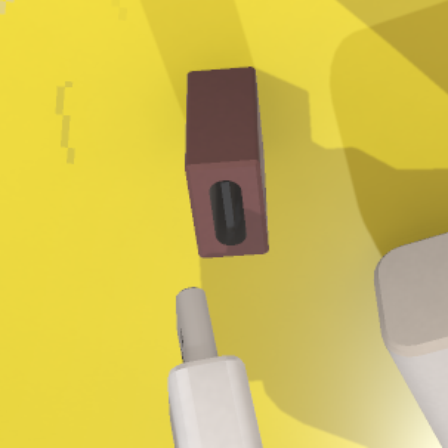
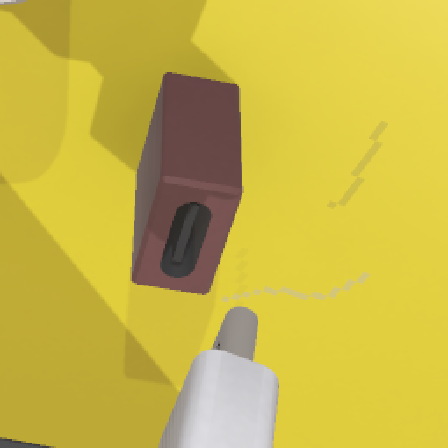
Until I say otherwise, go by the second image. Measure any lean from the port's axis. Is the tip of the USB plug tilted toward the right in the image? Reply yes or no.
yes
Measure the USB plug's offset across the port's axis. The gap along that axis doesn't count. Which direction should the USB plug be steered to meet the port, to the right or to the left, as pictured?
It should be steered to the left.
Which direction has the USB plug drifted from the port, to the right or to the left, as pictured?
It has drifted to the right.
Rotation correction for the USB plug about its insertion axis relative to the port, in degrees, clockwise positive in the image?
-5
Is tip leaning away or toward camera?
away
